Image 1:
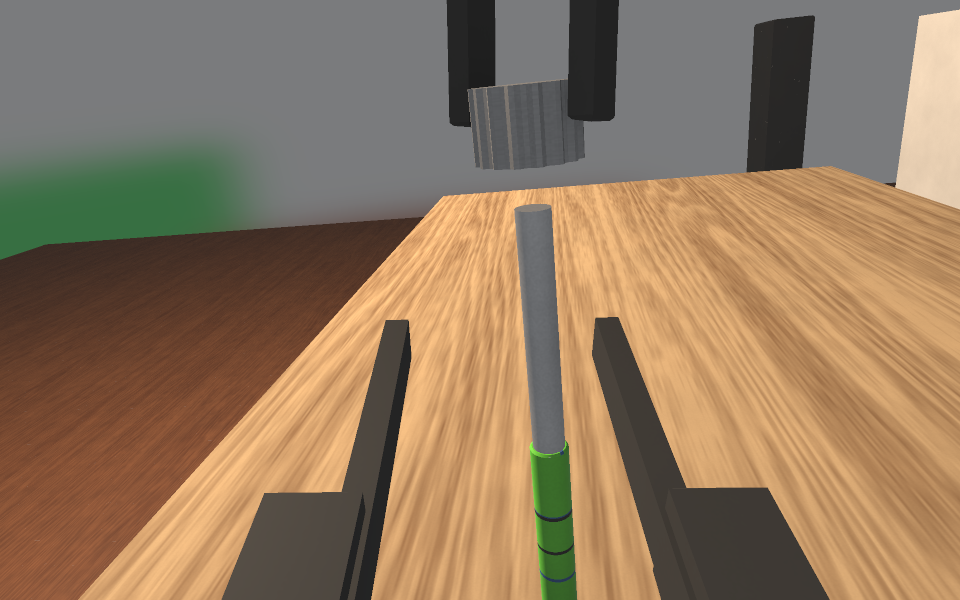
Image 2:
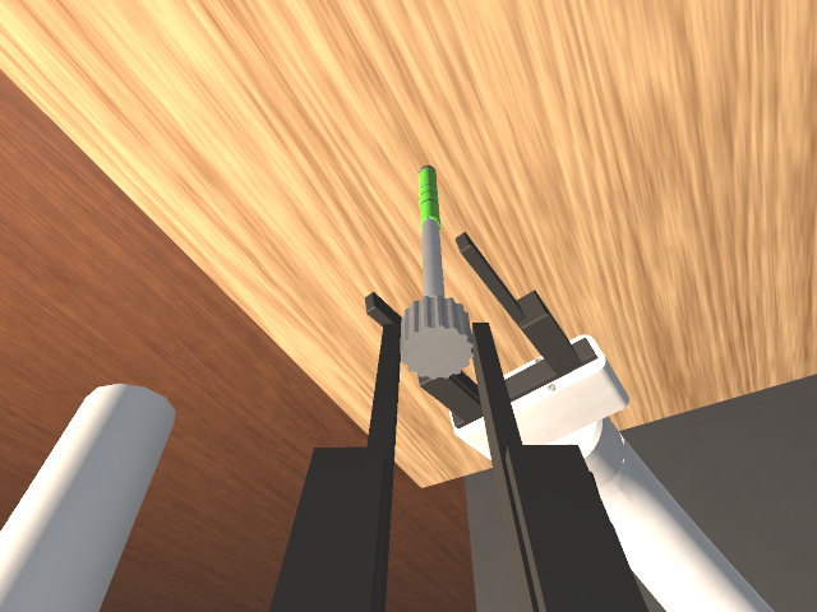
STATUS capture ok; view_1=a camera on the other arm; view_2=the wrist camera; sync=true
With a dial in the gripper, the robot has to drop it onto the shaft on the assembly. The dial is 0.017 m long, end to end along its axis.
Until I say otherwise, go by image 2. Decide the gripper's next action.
It's lined up and straight, so push it straight on.
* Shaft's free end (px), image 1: [532, 207]
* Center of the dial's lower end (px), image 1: [529, 160]
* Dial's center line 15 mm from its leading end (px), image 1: [524, 92]
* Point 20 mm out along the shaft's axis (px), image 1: [526, 120]
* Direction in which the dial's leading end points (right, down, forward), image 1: [0.10, 0.93, 0.34]
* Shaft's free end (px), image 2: [434, 304]
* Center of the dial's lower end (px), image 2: [435, 322]
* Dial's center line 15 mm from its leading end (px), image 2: [436, 349]
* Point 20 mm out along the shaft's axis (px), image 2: [436, 338]
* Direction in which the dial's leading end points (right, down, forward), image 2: [-0.01, -0.62, 0.79]
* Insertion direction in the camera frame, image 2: [-0.01, -0.62, 0.79]
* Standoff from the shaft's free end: 0.011 m
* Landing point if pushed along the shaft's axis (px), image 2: [434, 304]
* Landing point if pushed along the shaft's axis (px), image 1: [532, 207]
